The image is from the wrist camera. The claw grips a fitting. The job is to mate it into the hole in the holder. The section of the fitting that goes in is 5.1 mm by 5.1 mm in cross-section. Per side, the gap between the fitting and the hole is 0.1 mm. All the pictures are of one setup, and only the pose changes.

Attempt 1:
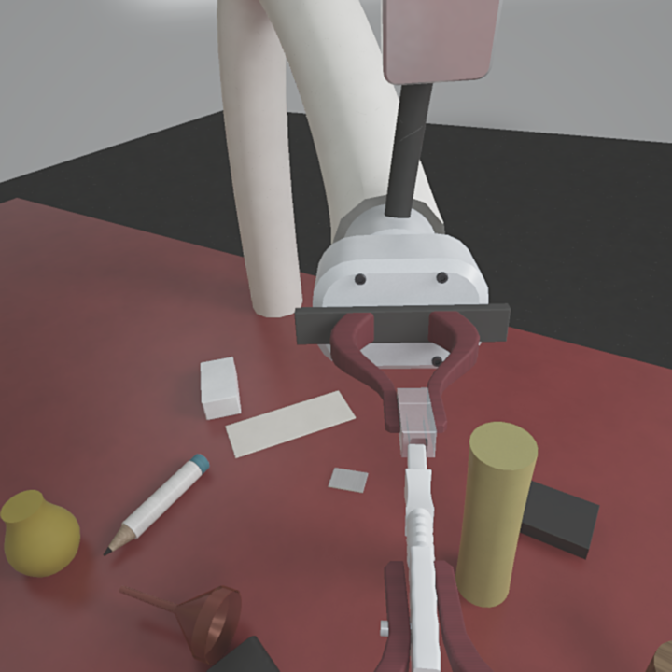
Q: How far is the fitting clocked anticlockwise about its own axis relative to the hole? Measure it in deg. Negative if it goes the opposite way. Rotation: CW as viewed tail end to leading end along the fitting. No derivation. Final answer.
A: 0
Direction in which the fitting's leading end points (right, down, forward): [0.10, -0.53, 0.84]
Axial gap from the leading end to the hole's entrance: 2.7 mm

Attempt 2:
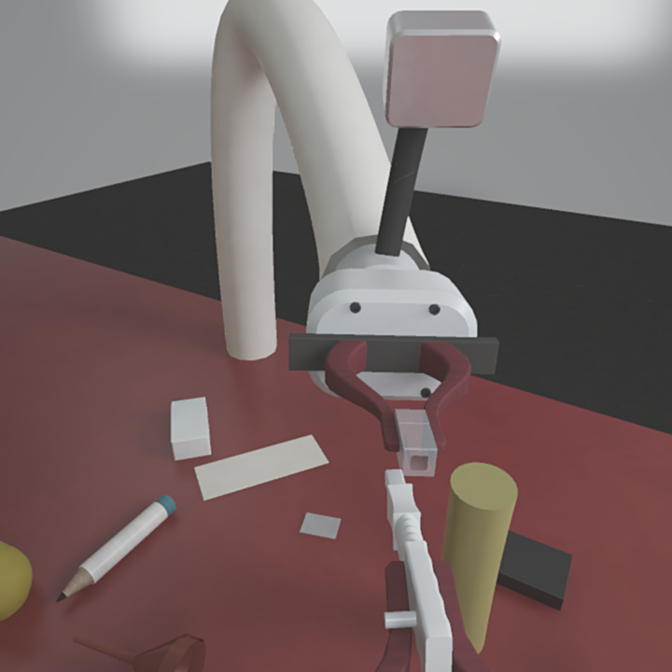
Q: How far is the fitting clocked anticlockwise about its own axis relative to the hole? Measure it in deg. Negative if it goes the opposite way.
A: 4
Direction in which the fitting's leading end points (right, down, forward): [-0.03, -0.30, 0.95]
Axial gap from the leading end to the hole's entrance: 0.4 mm

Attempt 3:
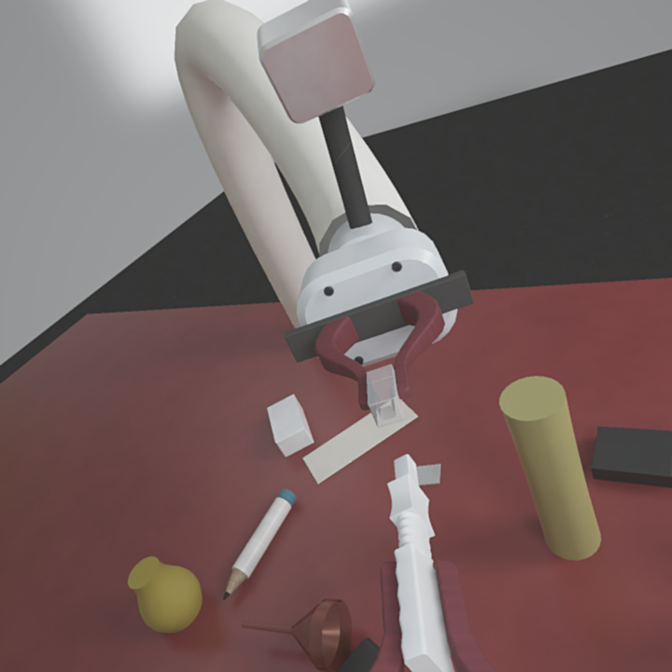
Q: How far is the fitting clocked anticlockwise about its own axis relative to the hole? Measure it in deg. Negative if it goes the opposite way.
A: 12
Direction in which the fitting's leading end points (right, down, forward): [0.04, -0.42, 0.91]
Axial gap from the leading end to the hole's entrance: 27.5 mm

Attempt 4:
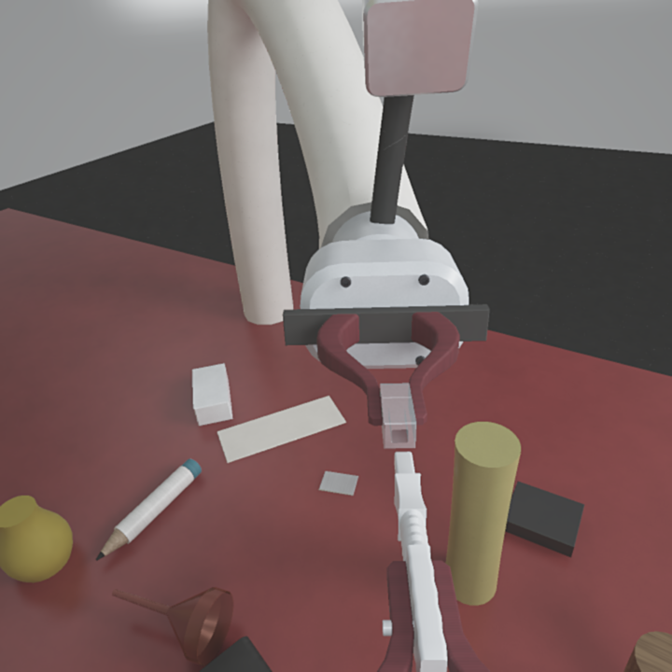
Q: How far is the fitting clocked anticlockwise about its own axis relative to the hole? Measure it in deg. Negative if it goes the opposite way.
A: 0
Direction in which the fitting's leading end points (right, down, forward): [0.02, -0.46, 0.89]
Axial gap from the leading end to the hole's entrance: 10.5 mm

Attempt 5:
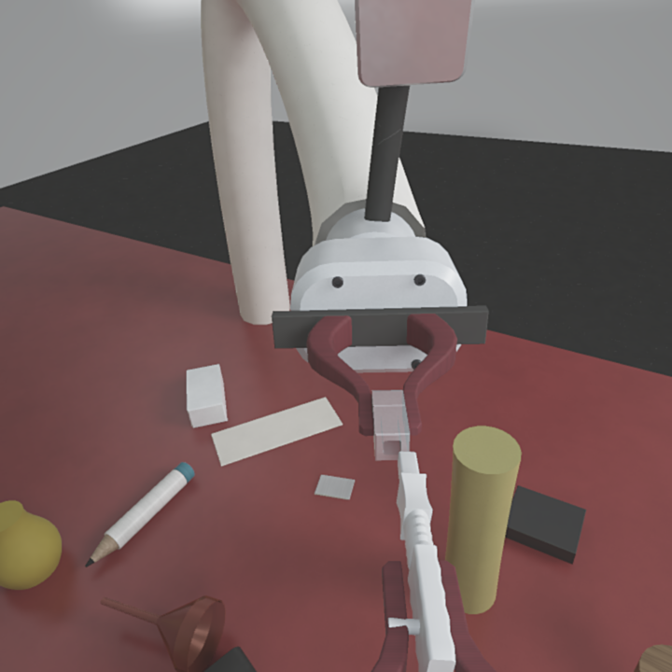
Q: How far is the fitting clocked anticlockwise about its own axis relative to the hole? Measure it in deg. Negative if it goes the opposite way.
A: -6
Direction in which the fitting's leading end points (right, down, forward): [0.02, -0.46, 0.89]
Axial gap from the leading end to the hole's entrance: 0.2 mm

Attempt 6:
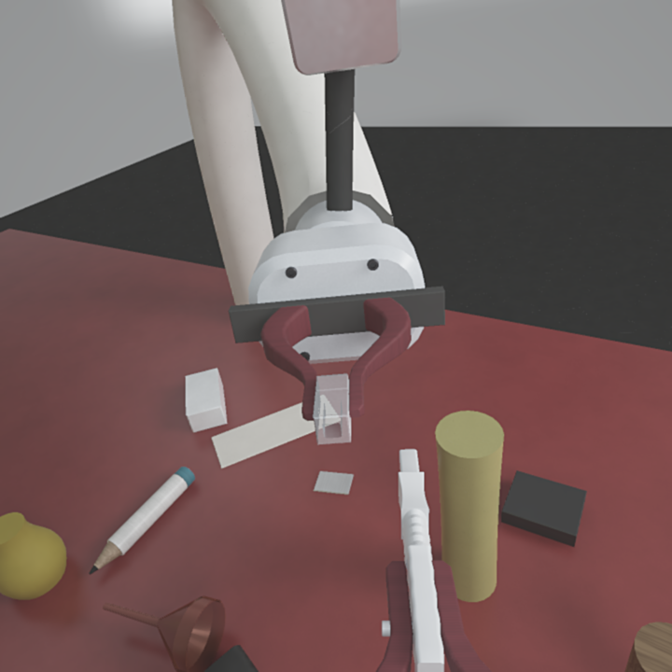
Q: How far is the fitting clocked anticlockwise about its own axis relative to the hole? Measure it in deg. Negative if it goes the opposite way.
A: -3
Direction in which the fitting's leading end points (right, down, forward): [0.05, -0.49, 0.87]
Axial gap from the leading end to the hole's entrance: 1.6 mm

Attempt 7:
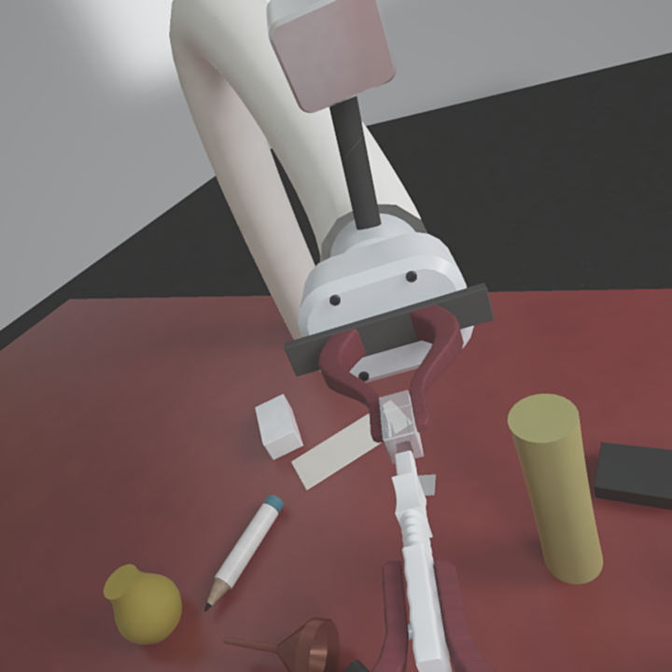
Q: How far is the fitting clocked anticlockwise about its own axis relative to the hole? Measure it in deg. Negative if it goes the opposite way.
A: 0
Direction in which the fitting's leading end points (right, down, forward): [0.02, -0.46, 0.89]
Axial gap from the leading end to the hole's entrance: 4.3 mm

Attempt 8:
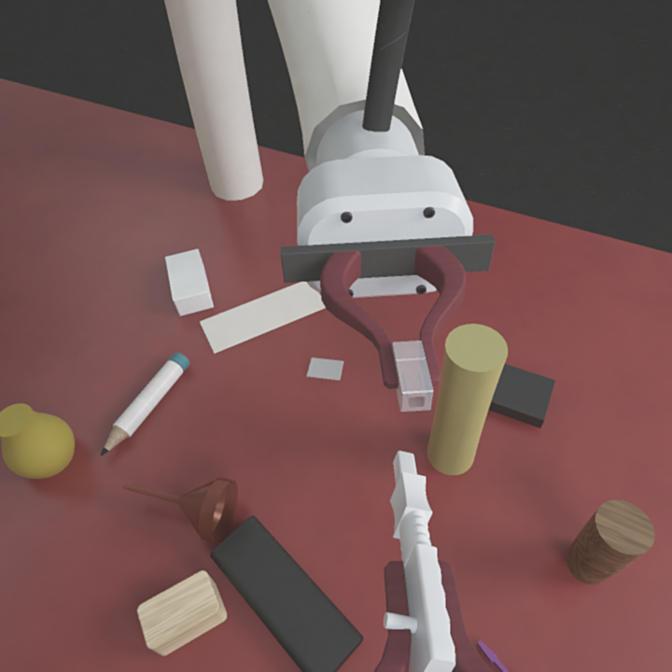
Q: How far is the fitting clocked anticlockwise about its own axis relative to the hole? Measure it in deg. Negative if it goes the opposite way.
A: -17
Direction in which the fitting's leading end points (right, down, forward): [0.02, -0.46, 0.89]
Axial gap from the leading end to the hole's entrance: 20.6 mm
